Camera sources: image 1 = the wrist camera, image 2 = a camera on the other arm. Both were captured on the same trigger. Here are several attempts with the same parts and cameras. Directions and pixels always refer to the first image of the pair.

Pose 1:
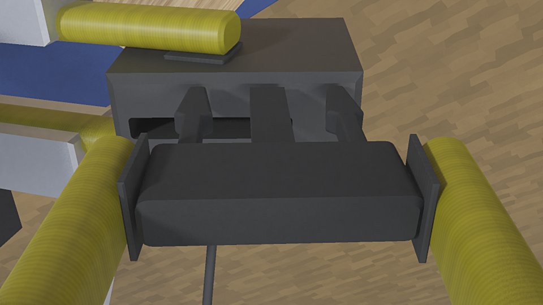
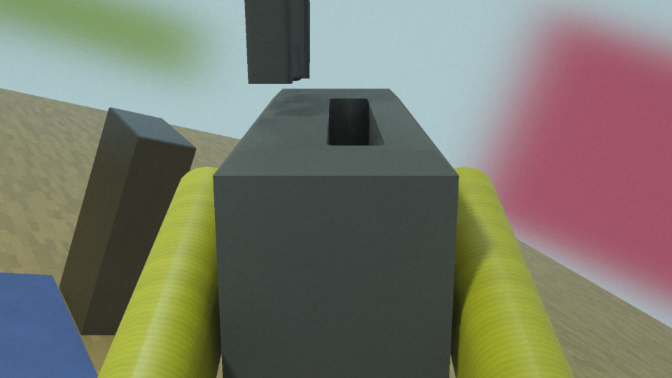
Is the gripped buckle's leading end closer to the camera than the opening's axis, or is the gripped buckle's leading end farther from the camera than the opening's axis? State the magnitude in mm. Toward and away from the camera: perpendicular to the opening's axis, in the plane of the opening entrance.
10.7 mm closer

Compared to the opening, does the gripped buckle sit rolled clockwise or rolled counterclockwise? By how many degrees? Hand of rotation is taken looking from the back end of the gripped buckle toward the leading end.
2° clockwise
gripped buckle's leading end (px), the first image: [266, 96]
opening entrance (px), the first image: [210, 128]
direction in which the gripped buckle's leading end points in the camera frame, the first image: [-0.06, -0.50, 0.87]

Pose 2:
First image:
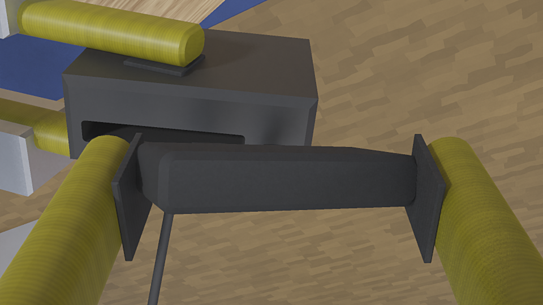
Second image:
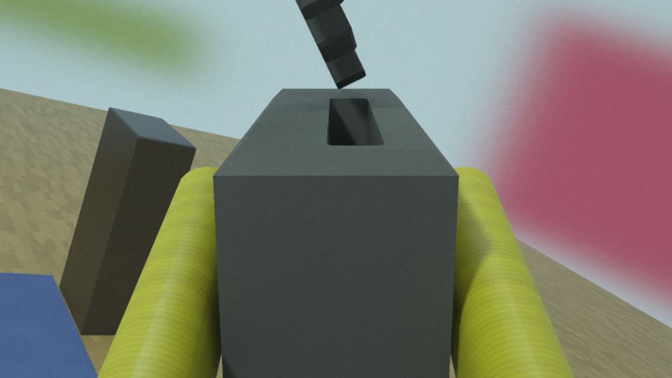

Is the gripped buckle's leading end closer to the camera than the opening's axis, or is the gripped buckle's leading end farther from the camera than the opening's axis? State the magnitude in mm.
3.8 mm closer

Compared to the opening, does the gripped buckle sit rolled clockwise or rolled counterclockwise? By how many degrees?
3° clockwise
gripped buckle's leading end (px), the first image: [207, 154]
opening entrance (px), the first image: [163, 138]
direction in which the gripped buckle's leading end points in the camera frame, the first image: [-0.42, -0.09, 0.91]
